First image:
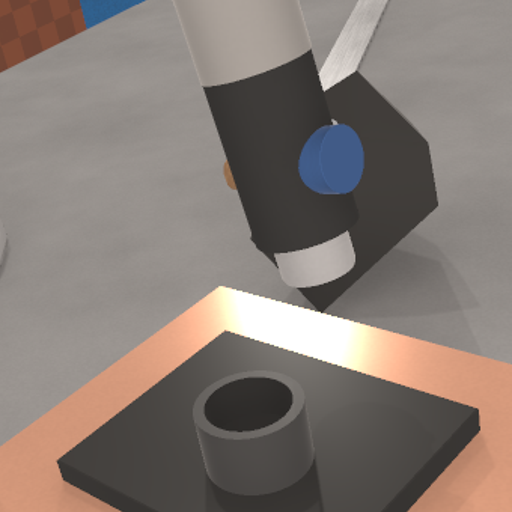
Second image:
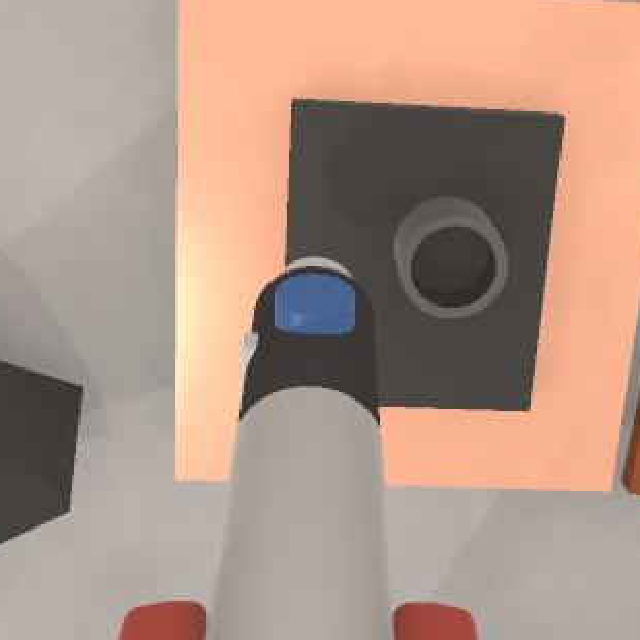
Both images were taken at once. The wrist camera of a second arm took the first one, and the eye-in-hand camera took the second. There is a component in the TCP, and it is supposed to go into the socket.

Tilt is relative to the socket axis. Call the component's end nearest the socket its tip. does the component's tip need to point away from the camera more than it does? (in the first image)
yes
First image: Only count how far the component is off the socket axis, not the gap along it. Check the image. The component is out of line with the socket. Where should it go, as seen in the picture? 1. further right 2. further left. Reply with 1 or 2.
2
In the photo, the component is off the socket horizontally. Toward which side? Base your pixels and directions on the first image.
The right side
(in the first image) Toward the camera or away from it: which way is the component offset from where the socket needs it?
Away
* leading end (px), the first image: [319, 270]
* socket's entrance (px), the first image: [248, 403]
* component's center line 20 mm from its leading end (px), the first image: [285, 160]
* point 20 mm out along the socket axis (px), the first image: [226, 297]
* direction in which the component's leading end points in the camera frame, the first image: [0.34, 0.88, 0.34]
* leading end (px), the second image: [314, 291]
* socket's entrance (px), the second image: [453, 267]
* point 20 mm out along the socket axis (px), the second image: [471, 312]
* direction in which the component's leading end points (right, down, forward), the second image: [-0.03, -0.47, 0.88]
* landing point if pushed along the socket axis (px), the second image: [315, 265]
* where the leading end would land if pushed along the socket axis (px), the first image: [328, 331]
